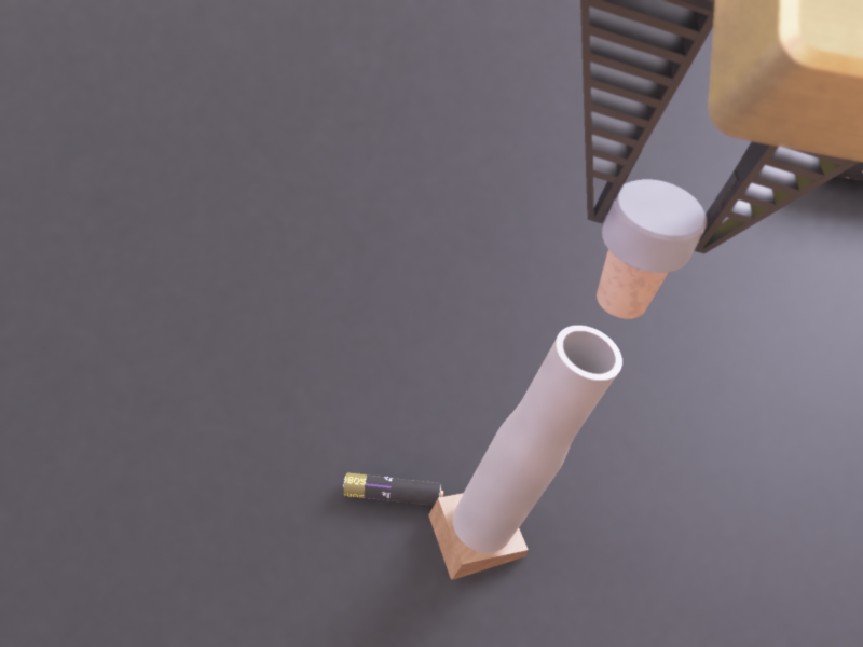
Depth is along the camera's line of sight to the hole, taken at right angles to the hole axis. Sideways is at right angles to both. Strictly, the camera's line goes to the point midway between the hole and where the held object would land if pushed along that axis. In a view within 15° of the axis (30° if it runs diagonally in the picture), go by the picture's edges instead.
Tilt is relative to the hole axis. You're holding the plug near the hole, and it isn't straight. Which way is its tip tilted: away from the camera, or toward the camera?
away

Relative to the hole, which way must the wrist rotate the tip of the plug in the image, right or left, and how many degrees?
Left, 6 degrees

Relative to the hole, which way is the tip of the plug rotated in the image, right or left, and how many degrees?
Right, 6 degrees
